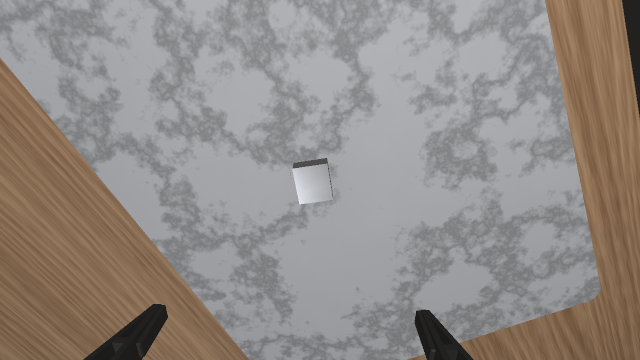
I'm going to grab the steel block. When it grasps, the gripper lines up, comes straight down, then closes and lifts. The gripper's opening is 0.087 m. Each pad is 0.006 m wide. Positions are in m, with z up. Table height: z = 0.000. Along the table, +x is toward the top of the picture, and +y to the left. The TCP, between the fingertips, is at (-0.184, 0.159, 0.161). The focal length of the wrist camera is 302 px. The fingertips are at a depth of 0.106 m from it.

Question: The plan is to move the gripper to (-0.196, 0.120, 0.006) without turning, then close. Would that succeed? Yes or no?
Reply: No

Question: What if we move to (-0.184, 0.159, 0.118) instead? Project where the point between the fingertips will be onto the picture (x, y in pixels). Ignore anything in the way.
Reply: (299, 244)

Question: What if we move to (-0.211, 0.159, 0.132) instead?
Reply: (299, 309)

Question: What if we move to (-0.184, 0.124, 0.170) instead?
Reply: (396, 338)

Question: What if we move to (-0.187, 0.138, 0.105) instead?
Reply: (342, 234)

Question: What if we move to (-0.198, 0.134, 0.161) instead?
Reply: (360, 342)

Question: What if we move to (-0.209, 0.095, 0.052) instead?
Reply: (397, 222)
